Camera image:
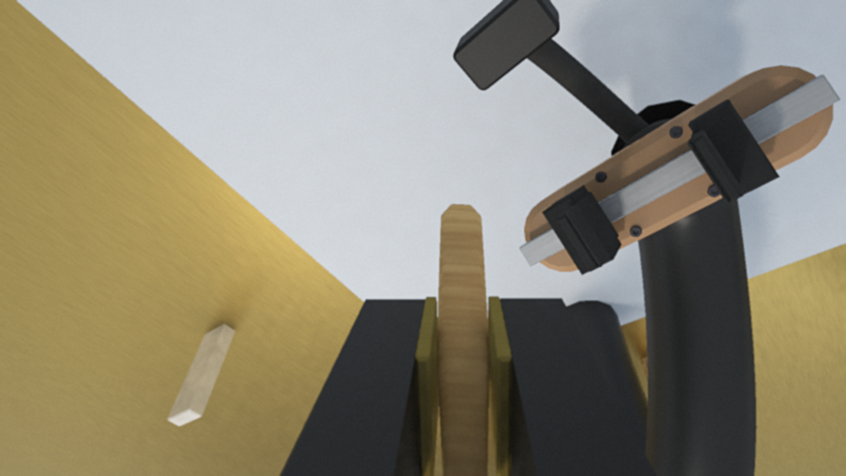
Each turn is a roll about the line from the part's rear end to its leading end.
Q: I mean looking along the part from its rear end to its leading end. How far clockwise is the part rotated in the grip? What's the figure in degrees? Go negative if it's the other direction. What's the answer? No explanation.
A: 5

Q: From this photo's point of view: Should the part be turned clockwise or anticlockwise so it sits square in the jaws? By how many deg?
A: 5° anticlockwise
